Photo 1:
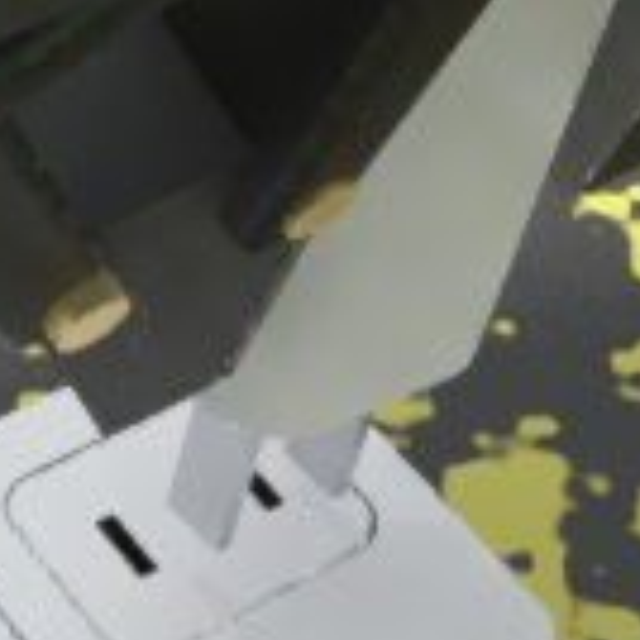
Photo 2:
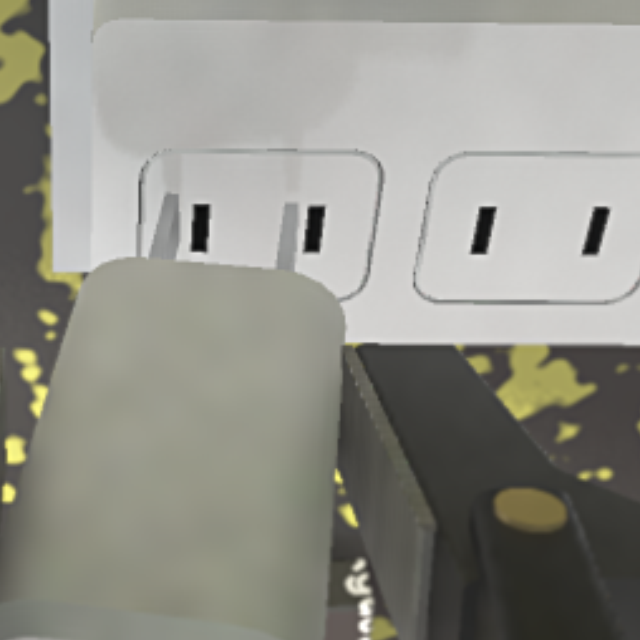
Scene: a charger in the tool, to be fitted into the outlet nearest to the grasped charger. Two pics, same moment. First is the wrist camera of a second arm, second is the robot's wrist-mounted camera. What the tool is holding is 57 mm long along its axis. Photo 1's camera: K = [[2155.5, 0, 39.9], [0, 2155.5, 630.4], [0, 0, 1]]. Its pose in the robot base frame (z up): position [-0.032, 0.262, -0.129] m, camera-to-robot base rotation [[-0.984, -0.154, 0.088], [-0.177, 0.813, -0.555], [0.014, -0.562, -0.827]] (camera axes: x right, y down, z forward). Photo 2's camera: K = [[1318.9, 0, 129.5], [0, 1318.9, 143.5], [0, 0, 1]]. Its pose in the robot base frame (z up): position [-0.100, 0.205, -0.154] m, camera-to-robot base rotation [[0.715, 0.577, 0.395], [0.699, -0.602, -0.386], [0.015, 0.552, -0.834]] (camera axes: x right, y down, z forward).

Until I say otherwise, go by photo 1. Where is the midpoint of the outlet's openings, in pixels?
(190, 512)

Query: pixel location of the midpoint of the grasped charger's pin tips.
(255, 501)

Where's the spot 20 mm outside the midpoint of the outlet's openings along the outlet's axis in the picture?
(209, 350)

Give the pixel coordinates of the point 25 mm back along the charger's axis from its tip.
(334, 256)

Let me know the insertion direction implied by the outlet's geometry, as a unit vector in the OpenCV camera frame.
[-0.01, 0.56, 0.83]

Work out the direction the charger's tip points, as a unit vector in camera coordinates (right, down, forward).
[-0.15, 0.66, 0.73]

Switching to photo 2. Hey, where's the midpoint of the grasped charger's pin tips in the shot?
(231, 219)

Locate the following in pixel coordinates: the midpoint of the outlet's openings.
(257, 229)

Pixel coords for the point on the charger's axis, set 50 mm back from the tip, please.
(155, 620)

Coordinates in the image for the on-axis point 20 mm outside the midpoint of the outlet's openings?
(276, 351)

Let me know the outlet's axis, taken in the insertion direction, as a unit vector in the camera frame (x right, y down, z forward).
[-0.02, -0.55, 0.83]

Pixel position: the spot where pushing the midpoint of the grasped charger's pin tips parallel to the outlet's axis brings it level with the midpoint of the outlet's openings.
(229, 200)

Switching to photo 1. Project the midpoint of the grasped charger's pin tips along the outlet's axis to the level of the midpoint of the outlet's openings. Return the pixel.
(251, 527)

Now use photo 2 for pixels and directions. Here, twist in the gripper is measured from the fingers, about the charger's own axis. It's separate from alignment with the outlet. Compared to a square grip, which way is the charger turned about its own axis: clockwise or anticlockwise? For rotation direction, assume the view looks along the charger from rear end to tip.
anticlockwise

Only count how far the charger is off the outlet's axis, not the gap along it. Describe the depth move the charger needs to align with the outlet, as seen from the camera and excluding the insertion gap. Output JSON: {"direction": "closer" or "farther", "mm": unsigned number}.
{"direction": "farther", "mm": 5}

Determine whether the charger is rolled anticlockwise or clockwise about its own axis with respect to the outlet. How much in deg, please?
anticlockwise, 3.3°

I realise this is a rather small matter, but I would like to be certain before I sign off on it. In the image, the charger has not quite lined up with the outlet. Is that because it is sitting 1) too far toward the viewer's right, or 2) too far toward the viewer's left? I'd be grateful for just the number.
2

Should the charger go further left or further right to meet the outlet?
right

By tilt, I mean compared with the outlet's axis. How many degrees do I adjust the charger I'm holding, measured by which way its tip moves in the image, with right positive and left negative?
-11.4°

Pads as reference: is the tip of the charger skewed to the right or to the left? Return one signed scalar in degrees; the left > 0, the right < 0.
-12.1
